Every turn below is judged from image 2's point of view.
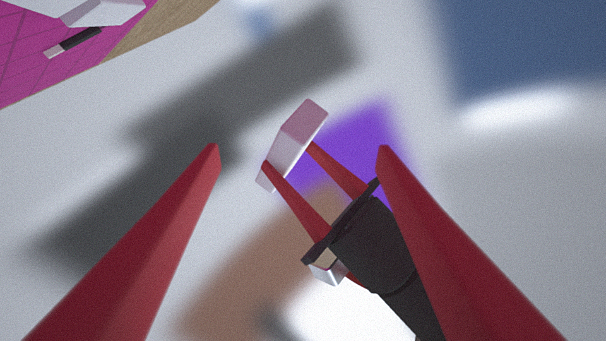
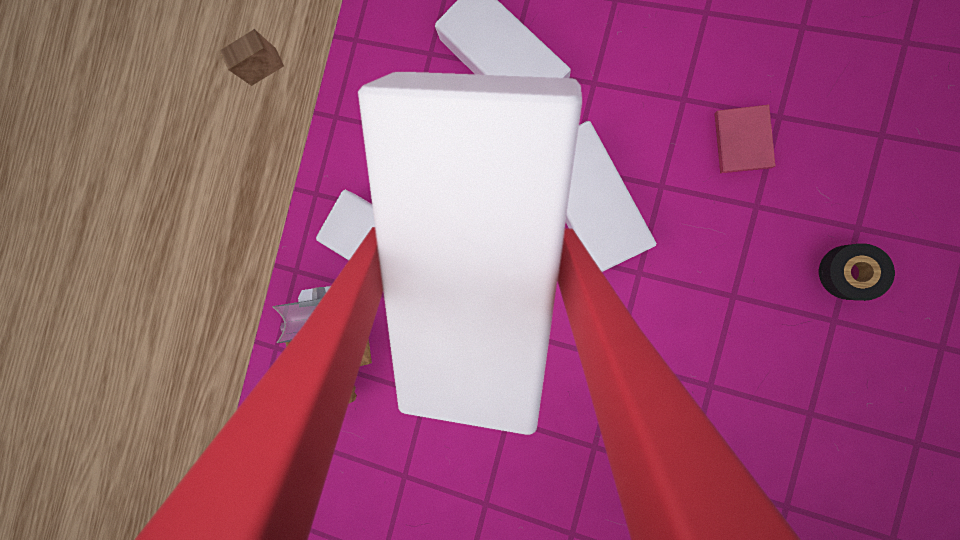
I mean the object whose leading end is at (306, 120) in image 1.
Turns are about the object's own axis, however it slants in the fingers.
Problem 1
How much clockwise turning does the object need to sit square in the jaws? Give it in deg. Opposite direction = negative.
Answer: -11

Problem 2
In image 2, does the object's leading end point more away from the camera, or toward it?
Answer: away
